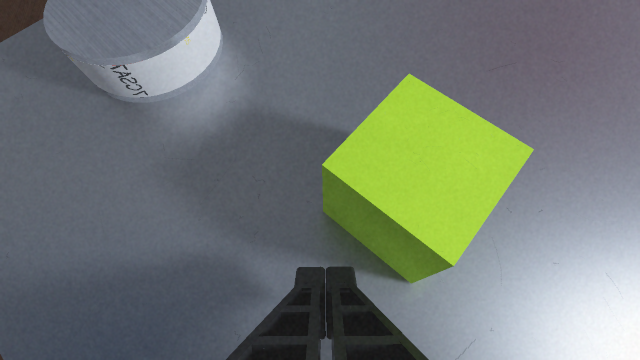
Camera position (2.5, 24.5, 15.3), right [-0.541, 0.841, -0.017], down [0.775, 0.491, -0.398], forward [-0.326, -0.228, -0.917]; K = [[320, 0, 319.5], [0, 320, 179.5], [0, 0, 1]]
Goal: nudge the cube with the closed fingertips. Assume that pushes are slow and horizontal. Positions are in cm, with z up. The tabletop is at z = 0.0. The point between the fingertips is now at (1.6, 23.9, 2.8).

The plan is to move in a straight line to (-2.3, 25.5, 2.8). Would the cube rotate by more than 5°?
Yes

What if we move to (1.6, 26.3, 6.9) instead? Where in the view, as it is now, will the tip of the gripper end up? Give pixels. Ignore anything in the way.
(410, 331)
